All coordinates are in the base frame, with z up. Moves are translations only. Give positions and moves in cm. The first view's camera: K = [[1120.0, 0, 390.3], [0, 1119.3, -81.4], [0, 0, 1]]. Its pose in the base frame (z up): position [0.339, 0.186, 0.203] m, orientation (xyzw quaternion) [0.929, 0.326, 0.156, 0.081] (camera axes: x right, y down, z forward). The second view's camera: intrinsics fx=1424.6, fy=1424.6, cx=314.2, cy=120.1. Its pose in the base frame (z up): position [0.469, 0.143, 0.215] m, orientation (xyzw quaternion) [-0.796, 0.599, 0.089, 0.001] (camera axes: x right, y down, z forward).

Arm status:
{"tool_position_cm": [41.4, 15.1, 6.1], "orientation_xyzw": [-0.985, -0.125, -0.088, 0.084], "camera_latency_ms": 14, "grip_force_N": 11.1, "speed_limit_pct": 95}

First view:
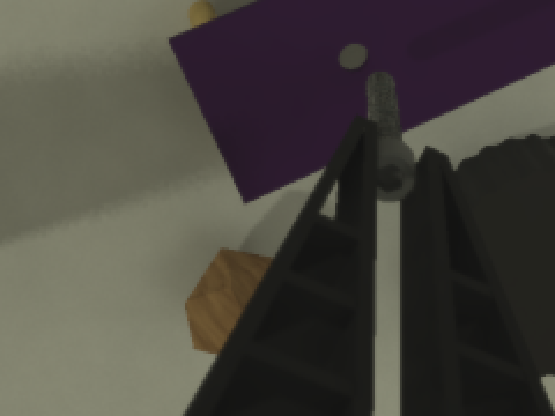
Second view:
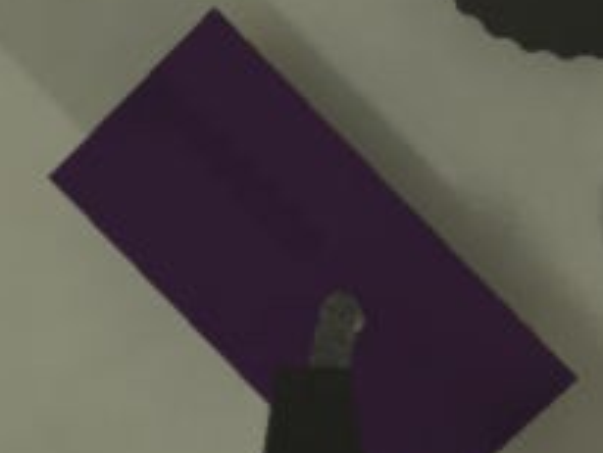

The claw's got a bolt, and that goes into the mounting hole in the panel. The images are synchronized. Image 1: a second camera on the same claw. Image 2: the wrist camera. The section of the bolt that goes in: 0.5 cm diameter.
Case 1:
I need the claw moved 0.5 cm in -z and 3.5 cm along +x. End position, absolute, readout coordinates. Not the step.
[44.9, 15.1, 5.6]
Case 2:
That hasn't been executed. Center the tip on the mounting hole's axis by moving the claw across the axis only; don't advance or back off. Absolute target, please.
[41.1, 15.1, 6.1]
